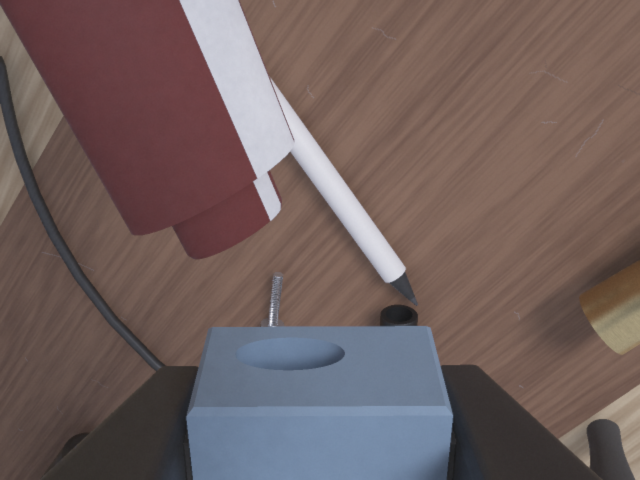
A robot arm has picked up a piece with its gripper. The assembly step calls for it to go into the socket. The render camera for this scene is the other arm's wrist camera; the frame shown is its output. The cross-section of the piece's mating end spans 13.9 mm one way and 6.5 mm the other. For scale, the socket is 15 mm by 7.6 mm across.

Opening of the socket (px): (290, 353)
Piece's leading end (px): (237, 230)
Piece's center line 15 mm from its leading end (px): (186, 123)
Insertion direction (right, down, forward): [0.00, 0.90, 0.44]
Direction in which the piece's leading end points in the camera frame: [0.32, 0.80, 0.51]
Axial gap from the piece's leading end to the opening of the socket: 18.9 mm
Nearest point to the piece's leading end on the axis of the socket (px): (287, 228)
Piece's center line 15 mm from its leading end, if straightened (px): (230, 112)
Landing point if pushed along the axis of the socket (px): (244, 355)
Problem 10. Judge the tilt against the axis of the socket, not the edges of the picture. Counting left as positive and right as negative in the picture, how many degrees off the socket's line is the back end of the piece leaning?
19°
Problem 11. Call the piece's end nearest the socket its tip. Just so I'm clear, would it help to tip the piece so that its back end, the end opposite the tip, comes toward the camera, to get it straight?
No
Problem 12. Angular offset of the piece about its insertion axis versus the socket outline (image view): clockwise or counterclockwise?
counterclockwise
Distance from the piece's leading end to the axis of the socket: 6.2 mm
